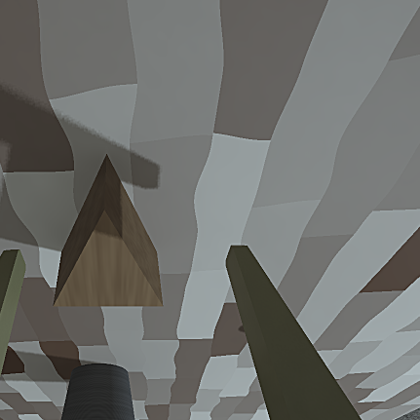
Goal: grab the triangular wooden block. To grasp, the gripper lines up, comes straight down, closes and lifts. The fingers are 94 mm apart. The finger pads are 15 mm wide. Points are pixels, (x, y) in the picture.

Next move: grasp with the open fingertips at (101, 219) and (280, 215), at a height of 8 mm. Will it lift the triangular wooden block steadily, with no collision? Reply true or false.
false
